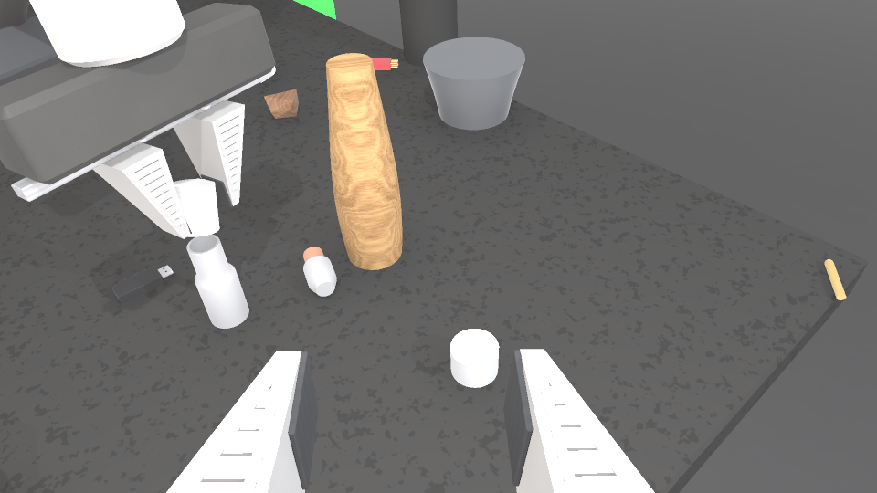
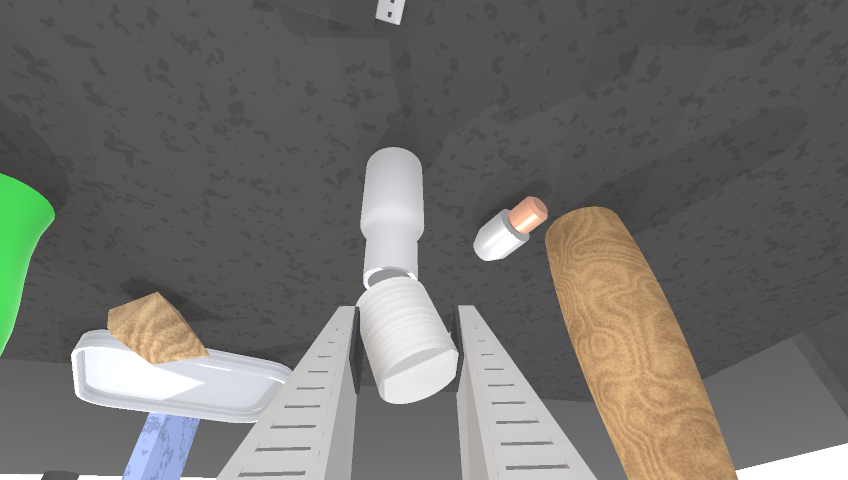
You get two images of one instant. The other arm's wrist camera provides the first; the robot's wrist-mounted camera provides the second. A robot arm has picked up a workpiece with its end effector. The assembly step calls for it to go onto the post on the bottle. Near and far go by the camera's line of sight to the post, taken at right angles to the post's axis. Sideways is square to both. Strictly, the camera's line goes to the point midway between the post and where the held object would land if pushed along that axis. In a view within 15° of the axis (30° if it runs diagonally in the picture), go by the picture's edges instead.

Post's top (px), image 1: (203, 243)
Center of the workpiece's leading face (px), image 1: (197, 230)
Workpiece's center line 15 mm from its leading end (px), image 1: (194, 202)
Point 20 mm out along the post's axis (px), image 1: (191, 213)
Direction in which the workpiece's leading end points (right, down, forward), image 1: [-0.02, 0.94, 0.34]
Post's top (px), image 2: (390, 282)
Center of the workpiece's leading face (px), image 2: (390, 304)
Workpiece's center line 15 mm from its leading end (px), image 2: (408, 345)
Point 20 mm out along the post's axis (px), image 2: (388, 344)
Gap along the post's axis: 8.1 mm
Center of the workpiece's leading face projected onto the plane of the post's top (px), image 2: (391, 280)
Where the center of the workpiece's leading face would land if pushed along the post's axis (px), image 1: (202, 242)
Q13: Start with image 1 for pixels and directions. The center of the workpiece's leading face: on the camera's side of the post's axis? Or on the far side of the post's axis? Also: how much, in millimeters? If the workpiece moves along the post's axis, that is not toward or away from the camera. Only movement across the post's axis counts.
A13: 1.1 mm to the far side
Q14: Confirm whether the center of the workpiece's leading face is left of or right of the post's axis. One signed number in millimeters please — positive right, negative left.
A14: -0.1
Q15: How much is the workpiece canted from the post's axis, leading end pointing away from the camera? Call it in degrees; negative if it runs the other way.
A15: -18
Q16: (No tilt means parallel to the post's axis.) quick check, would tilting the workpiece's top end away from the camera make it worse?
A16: yes
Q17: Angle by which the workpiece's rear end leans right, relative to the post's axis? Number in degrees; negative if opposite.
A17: 13
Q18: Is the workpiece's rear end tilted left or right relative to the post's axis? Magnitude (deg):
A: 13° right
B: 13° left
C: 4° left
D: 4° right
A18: A
